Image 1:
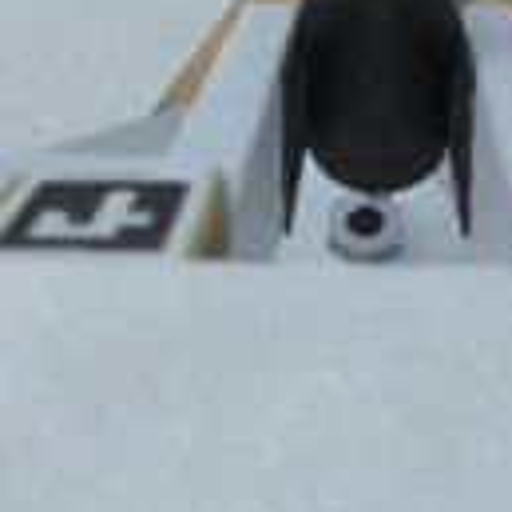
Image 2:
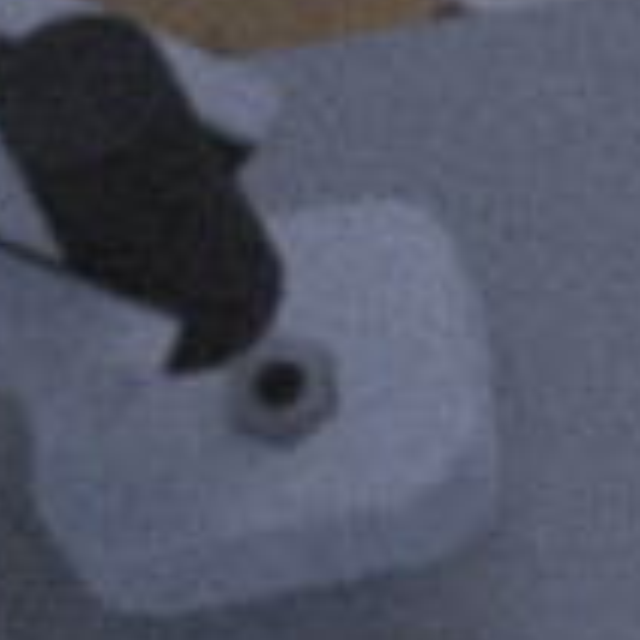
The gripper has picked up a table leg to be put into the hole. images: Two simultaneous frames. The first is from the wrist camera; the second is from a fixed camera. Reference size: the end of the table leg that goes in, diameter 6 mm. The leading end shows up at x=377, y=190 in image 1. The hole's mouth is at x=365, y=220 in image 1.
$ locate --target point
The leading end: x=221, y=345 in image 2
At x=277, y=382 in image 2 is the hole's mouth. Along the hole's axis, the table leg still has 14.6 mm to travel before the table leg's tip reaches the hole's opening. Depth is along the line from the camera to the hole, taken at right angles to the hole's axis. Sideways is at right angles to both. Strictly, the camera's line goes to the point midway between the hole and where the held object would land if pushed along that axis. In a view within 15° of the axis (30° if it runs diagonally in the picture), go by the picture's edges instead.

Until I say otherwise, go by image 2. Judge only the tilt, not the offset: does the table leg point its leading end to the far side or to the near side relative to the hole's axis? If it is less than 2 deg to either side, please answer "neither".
neither
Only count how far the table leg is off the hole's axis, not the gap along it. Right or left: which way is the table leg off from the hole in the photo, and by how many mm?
Left, 4.0 mm
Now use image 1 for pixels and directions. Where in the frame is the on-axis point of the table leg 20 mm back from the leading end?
x=377, y=118
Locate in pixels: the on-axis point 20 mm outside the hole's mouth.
x=366, y=154
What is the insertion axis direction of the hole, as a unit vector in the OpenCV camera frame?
[-0.01, 0.68, 0.73]
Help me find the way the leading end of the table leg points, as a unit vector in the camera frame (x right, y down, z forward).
[0.00, 0.68, 0.74]
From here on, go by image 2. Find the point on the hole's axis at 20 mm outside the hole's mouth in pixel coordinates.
x=242, y=319
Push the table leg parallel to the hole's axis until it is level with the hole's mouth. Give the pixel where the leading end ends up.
x=246, y=390
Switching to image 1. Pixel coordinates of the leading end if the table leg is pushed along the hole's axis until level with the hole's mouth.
x=376, y=236
